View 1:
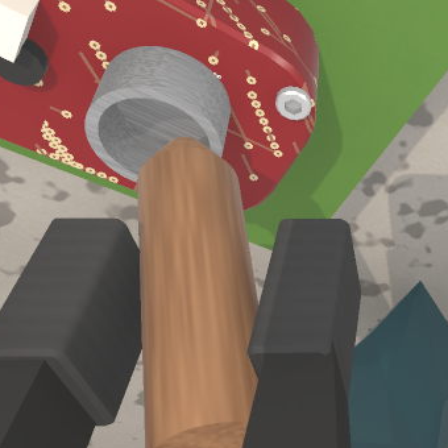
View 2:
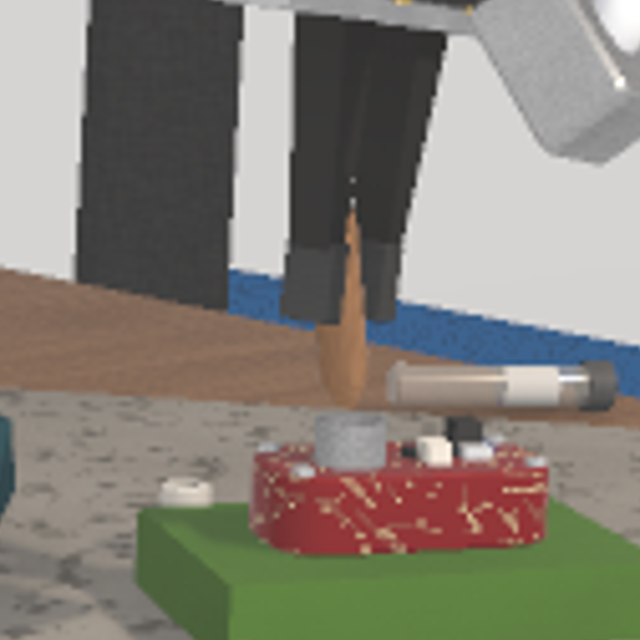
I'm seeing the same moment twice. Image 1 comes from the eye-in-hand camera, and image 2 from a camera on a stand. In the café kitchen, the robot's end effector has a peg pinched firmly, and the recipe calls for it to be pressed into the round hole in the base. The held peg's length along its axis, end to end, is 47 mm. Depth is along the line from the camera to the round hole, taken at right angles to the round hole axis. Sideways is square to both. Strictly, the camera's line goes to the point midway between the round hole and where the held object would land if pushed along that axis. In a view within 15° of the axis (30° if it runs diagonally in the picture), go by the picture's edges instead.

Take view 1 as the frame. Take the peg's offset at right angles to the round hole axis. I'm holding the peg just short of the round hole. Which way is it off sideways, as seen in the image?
Right.

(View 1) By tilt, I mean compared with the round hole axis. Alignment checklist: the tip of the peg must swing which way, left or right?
right

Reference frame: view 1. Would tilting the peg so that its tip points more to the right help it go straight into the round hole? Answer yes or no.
yes

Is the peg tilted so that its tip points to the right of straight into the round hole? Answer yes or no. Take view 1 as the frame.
no

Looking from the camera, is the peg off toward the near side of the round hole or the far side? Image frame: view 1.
Near side
